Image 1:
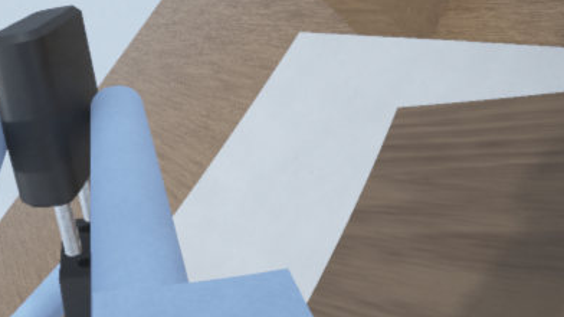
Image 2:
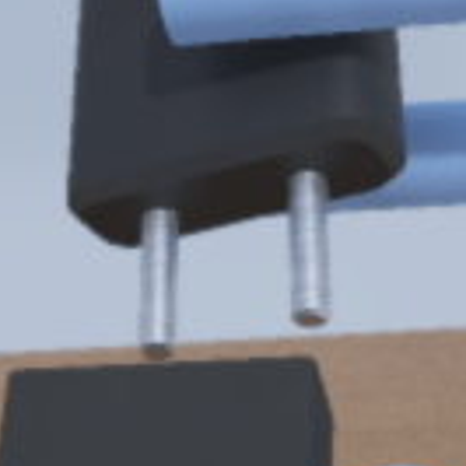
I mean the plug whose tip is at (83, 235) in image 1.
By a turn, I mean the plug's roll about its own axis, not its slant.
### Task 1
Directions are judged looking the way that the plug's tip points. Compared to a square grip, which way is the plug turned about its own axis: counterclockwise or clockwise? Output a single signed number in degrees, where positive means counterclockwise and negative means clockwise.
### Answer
-14
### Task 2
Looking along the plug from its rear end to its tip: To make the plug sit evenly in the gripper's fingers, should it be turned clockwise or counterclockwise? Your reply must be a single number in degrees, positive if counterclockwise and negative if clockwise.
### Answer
14
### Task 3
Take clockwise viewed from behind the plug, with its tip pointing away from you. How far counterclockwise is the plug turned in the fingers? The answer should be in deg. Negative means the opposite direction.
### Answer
-14
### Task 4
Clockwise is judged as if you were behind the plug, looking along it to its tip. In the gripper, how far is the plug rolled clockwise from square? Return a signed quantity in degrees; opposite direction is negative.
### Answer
14
